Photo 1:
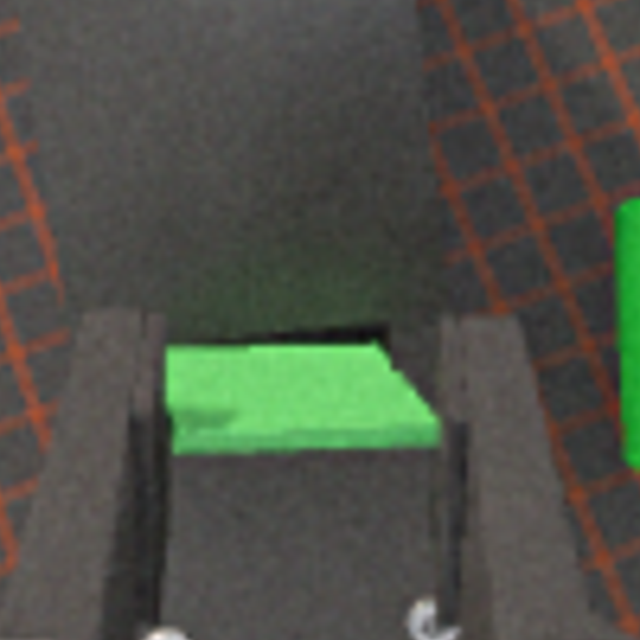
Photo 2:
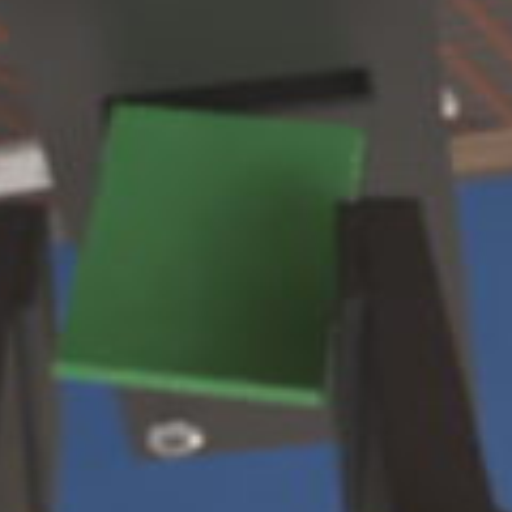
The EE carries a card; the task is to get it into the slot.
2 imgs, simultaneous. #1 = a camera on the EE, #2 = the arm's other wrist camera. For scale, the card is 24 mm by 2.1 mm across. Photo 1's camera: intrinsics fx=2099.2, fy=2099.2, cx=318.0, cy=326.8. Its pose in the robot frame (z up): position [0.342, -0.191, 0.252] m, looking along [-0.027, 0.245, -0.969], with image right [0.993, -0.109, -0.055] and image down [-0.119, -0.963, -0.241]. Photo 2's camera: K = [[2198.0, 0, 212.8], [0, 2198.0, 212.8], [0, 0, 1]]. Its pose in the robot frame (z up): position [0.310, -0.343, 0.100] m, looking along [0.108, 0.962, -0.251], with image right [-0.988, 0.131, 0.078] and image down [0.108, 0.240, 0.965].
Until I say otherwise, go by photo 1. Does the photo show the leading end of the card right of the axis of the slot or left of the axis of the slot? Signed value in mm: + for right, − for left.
0

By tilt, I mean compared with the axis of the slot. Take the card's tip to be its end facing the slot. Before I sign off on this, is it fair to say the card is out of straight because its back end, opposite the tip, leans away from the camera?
No

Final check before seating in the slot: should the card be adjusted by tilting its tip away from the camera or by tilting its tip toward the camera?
It should be adjusted by tilting its tip 3° toward the camera.

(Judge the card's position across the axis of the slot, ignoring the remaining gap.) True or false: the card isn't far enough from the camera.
True

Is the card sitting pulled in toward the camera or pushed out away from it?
Pulled in toward the camera, 1 mm.

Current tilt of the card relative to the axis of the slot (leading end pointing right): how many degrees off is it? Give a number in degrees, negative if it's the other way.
-9

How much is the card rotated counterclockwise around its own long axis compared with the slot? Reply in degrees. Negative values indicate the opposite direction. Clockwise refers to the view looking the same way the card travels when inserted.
-8

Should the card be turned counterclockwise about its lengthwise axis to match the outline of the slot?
yes
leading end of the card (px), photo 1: (262, 356)
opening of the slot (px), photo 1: (263, 359)
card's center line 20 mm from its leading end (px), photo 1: (290, 404)
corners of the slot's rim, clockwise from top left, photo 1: (140, 355), (383, 326), (387, 362), (145, 391)
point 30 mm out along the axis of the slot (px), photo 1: (257, 446)
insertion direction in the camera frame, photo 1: [0.00, -0.25, 0.97]
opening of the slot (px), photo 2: (235, 101)
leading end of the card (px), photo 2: (237, 122)
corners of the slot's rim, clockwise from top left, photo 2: (101, 101), (366, 71), (370, 100), (108, 130)
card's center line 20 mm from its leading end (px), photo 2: (206, 280)
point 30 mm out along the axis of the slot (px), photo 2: (240, 338)
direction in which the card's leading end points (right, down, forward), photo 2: [0.15, -0.75, 0.65]
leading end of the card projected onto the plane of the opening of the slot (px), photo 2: (237, 108)
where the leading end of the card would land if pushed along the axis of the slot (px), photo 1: (262, 351)
